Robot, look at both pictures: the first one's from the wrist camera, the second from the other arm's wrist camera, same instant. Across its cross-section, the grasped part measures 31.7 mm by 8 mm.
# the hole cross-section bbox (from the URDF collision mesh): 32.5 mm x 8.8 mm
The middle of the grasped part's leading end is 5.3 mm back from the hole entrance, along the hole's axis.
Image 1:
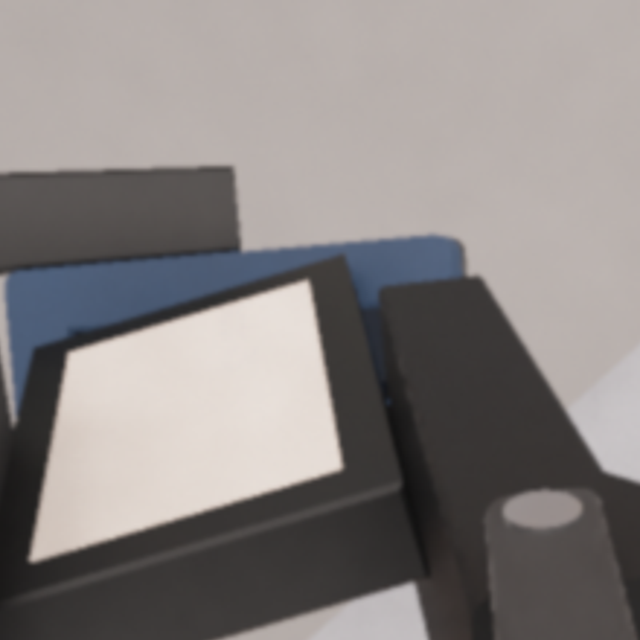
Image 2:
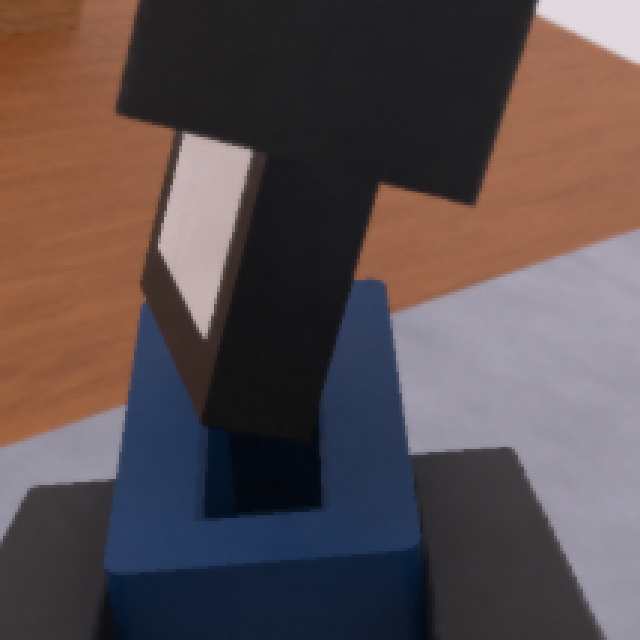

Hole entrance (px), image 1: [232, 362]
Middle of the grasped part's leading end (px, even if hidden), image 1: [201, 335]
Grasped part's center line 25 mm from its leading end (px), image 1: [202, 442]
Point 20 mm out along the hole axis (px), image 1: [192, 376]
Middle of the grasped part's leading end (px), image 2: [215, 360]
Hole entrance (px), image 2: [263, 405]
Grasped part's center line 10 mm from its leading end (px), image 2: [245, 238]
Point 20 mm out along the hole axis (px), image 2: [236, 169]
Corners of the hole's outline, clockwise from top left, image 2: [213, 323], [313, 315], [322, 506], [202, 516]
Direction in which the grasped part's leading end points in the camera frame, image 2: [-0.26, 0.89, 0.36]
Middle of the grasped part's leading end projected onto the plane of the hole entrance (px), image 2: [223, 420]
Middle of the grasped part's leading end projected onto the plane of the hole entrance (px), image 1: [211, 333]

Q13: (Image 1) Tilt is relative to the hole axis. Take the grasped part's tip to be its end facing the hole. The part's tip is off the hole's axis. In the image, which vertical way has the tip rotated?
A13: Up

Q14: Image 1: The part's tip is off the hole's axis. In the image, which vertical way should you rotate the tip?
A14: Down

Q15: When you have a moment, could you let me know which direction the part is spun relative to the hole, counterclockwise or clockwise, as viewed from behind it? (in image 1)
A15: Counterclockwise

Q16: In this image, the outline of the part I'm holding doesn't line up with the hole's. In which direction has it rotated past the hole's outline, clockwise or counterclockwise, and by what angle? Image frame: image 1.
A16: Counterclockwise, 11°.

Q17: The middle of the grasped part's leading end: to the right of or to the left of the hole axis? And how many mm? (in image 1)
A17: 2 mm left

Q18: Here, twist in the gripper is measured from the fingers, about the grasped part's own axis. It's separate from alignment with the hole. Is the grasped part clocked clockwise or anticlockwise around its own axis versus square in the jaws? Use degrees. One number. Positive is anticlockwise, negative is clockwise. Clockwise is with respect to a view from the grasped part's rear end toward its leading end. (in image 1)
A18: 11

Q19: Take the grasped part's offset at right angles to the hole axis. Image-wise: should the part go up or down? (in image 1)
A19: Down

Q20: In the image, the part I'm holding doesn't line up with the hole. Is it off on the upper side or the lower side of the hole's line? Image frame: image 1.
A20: upper

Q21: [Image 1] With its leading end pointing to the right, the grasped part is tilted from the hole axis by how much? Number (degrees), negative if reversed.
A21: -11

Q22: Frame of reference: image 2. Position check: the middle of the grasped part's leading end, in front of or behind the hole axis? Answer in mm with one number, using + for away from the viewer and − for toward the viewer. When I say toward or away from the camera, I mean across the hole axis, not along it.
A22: -2
